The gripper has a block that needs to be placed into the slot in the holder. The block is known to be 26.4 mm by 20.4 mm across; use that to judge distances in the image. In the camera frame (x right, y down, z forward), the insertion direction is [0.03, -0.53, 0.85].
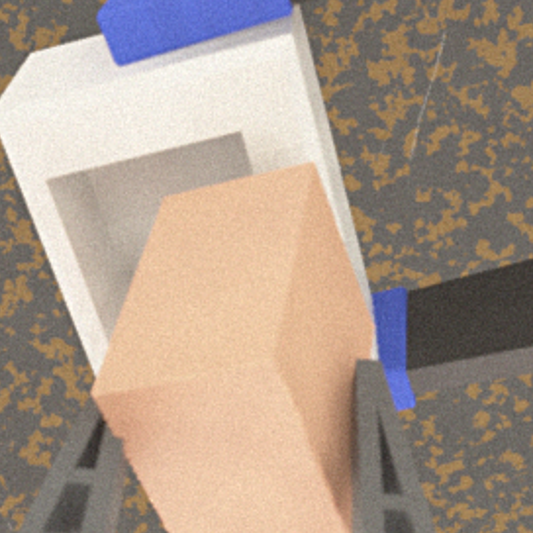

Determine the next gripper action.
Swing the block's tail end 5 degrees right and 9 degrees closer to the camera, pivoting on its leading end. Twist it 4 degrees clockwise, as seen from its tail end. Shift the block 12.3 mm left and 4.2 mm farther from the camera. Then push it straight in.

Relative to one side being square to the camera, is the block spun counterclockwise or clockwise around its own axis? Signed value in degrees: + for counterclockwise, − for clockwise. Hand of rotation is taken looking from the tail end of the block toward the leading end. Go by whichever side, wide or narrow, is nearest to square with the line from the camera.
+30

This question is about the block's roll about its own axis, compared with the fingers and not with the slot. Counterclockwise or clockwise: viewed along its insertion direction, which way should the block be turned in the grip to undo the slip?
It should be turned clockwise in the grip.

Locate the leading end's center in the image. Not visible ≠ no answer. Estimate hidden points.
[272, 262]

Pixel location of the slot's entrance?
[179, 266]

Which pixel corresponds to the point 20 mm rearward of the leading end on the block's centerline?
[251, 357]

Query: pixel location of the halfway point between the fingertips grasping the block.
[248, 368]

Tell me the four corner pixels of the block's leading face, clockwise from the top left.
[164, 196], [314, 159], [374, 325], [235, 352]

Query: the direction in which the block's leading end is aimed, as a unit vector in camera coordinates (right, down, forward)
[0.13, -0.64, 0.75]

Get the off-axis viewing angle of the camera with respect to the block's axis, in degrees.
35

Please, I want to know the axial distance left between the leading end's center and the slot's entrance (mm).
3.7

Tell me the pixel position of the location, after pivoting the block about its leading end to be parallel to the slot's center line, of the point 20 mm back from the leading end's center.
[268, 336]
